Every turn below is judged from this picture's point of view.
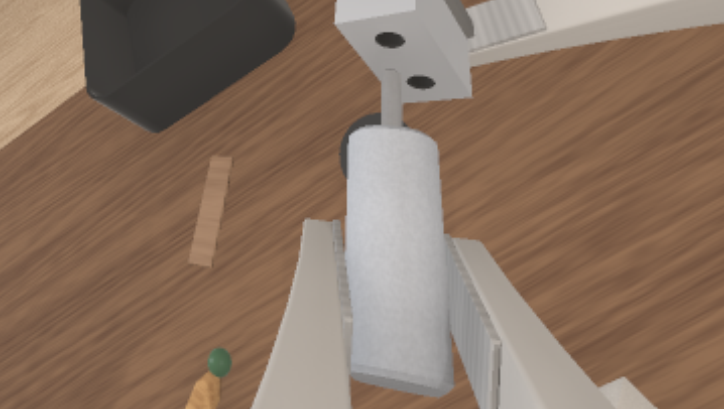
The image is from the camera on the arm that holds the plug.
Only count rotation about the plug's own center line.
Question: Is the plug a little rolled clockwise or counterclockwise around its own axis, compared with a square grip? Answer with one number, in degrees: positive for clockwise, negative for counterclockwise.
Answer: -8
